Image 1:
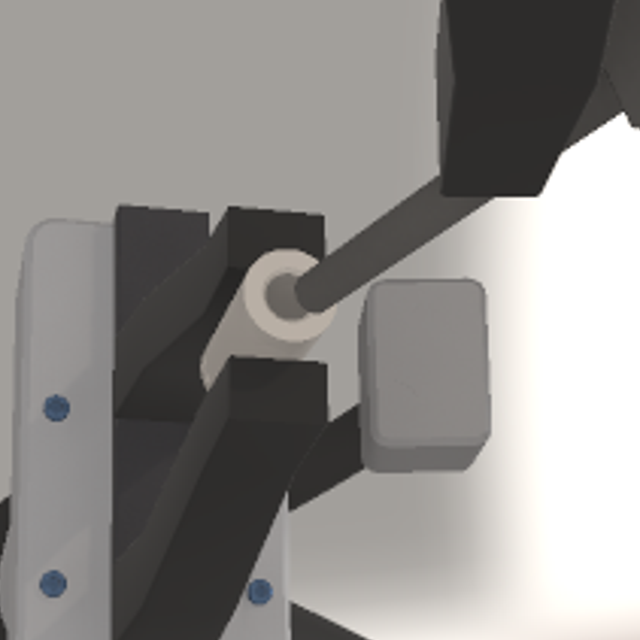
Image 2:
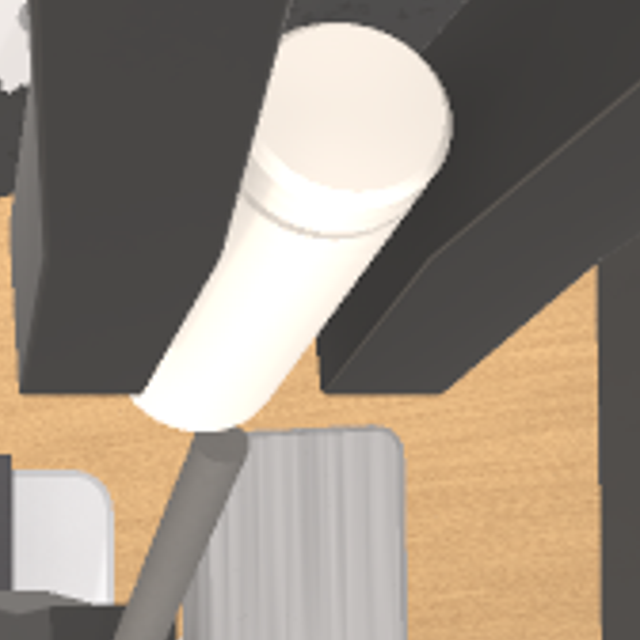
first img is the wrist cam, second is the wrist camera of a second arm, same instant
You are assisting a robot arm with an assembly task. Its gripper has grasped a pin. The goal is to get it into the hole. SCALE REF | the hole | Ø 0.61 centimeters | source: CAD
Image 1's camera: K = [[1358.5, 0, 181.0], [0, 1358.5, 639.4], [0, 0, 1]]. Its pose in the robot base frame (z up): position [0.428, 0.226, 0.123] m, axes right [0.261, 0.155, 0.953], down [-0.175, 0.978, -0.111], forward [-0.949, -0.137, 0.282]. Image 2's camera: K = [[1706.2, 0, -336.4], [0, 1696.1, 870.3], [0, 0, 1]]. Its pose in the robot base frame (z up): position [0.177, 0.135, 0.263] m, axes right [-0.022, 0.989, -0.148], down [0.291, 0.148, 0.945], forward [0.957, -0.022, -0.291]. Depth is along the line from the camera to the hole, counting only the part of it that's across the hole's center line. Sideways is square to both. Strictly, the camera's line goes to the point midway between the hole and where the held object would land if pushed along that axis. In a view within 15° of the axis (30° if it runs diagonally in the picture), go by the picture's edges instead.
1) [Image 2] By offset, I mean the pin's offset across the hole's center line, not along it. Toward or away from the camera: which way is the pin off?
Away from the camera
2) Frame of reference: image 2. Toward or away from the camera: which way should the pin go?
Toward the camera
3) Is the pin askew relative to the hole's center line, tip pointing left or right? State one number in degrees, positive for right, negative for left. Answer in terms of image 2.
-9
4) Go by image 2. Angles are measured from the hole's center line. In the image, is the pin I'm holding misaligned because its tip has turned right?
No
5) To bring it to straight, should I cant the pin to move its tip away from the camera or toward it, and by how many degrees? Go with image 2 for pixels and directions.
Tip toward the camera, 13°
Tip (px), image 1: (312, 293)
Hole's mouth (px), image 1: (290, 295)
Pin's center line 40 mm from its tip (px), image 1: (572, 111)
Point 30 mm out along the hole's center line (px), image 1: (369, 172)
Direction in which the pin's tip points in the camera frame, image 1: [-0.44, 0.14, 0.89]
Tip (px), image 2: (222, 441)
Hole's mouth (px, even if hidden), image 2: (196, 354)
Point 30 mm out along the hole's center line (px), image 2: (88, 529)
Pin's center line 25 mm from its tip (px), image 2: (145, 623)
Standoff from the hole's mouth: 19 mm
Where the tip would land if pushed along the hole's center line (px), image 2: (310, 318)
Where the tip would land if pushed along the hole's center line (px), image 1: (268, 358)
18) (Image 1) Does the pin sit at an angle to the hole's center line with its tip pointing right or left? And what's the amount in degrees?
Left, 15 deg
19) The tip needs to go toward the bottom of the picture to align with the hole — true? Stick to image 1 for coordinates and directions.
No
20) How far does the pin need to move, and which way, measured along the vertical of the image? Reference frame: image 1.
8 mm toward the top
